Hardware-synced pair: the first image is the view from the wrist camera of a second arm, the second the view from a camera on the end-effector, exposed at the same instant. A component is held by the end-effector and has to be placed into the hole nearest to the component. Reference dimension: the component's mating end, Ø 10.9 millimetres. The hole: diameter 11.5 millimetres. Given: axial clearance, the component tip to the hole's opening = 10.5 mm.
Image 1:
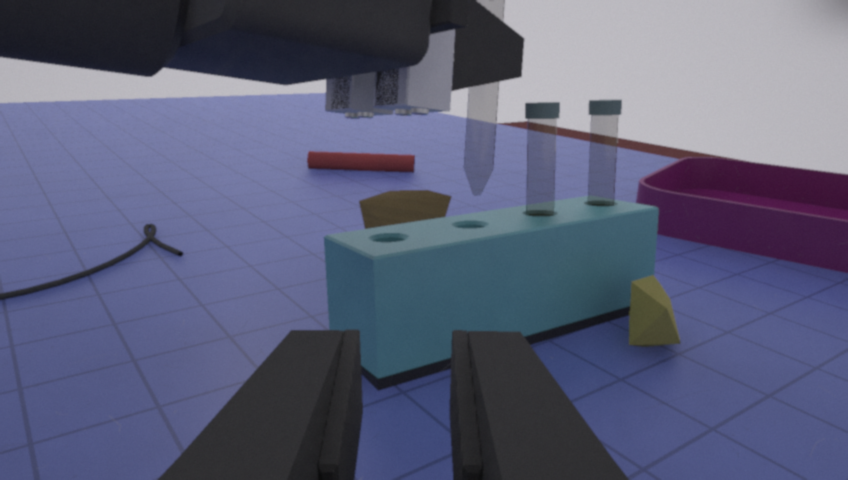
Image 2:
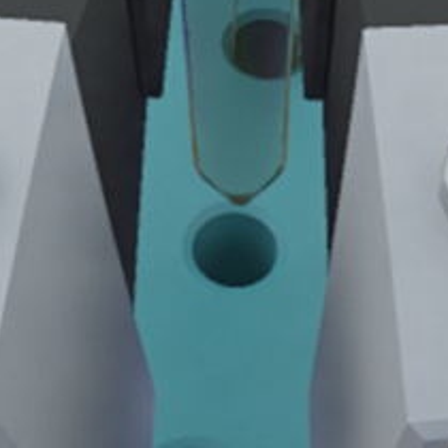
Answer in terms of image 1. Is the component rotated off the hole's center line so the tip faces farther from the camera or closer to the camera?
closer
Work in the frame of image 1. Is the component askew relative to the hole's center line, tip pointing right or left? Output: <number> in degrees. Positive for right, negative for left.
-4
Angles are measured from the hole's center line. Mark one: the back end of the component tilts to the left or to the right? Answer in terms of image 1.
right
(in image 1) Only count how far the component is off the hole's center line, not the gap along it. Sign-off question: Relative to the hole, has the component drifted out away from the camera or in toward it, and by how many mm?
Out away from the camera, 2.0 mm
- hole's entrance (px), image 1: [470, 224]
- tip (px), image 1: [476, 195]
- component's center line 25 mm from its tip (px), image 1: [481, 126]
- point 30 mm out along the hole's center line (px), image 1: [469, 142]
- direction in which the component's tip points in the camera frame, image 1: [-0.06, 0.99, 0.11]
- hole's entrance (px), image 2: [235, 246]
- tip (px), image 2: [240, 197]
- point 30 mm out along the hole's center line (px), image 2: [245, 154]
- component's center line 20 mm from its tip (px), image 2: [238, 105]
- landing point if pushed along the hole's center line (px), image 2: [237, 225]
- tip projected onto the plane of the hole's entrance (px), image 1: [476, 223]
